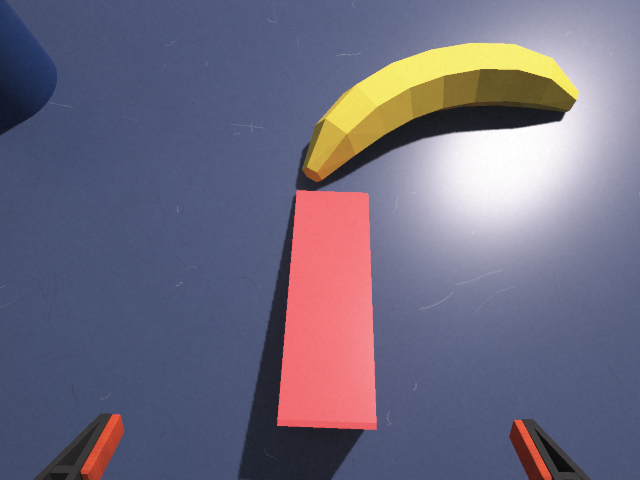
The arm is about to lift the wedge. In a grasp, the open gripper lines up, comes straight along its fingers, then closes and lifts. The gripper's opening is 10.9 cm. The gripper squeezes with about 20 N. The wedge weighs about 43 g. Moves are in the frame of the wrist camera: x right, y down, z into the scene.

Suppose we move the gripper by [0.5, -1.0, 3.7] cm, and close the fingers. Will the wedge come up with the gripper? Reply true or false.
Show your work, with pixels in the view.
Open fingertips: [183, 351] and [480, 355]
Their height above the table: 1.8 cm
Way in: clear.
The fingers overlap it by 1.1 cm from their tips.
Width at the pads: 3.2 cm
Once gripped, the pads press on it head-on.
Weight: about 43 g
Center of mass: [328, 326]
The pads can hold that.
Answer: true
